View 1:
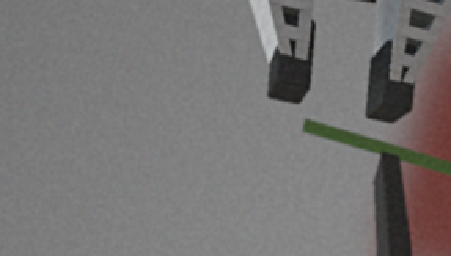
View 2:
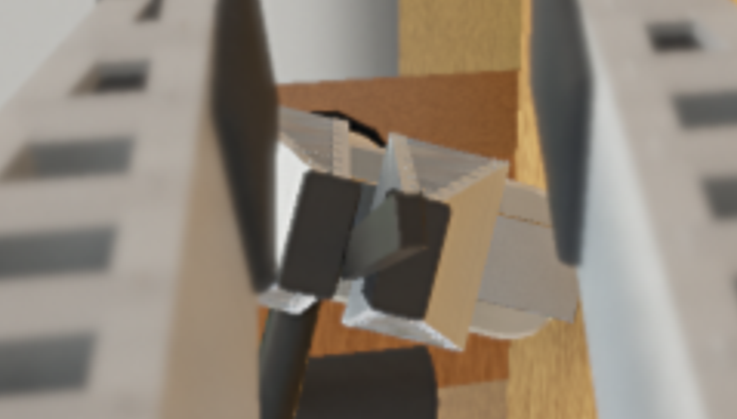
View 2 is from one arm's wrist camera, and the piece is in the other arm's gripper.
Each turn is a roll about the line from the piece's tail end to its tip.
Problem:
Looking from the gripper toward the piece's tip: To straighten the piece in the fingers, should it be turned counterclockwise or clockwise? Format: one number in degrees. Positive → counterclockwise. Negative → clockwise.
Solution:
19
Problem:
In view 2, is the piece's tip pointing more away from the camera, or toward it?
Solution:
toward
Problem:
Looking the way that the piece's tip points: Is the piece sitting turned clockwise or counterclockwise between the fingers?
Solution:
clockwise
